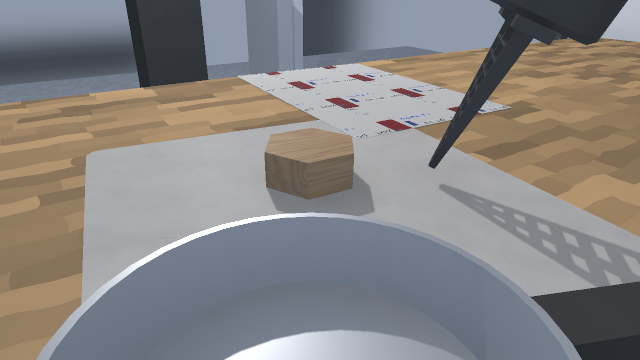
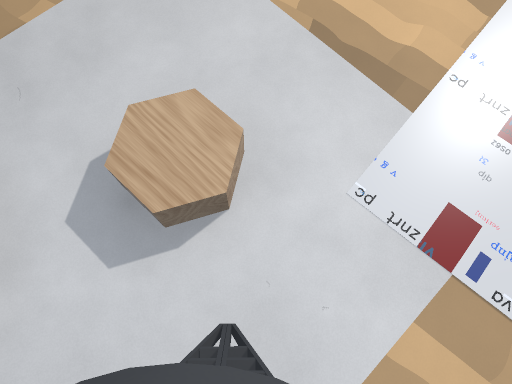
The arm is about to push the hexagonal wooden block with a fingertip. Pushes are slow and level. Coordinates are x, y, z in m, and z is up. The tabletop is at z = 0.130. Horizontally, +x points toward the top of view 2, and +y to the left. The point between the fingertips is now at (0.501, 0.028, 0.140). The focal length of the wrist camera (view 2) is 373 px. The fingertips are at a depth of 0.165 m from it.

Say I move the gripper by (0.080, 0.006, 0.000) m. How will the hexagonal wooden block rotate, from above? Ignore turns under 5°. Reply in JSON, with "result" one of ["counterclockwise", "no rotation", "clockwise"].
{"result": "counterclockwise"}
